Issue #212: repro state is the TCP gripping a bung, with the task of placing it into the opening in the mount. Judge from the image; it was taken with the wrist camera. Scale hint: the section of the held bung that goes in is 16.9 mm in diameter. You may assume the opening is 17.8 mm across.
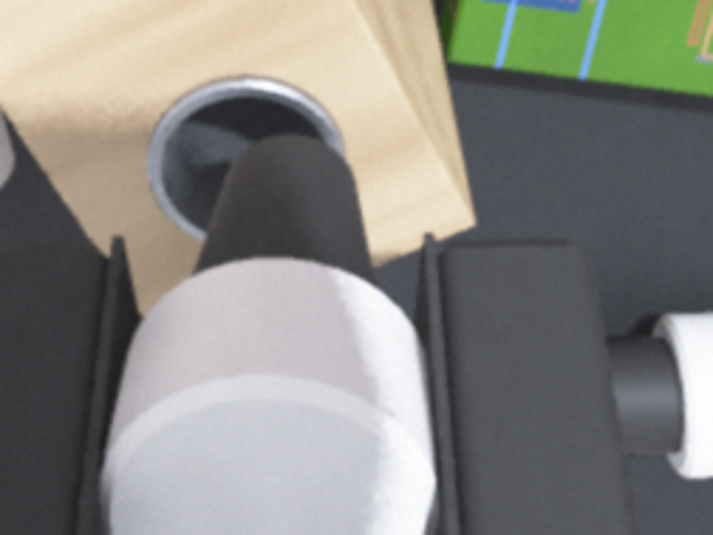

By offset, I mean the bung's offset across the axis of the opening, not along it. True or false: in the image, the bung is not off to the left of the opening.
True
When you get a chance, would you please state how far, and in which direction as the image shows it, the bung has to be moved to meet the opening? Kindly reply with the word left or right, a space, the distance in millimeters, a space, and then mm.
left 4.5 mm
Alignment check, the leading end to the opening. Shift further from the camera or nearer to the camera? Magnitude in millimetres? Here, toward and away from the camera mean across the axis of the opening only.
2.7 mm further
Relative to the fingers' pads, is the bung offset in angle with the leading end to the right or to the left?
right
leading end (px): (291,191)
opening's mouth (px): (246,171)
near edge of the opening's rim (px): (250,96)
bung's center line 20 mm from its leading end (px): (280,338)
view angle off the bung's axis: 36 degrees
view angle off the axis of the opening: 35 degrees
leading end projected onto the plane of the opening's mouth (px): (291,150)
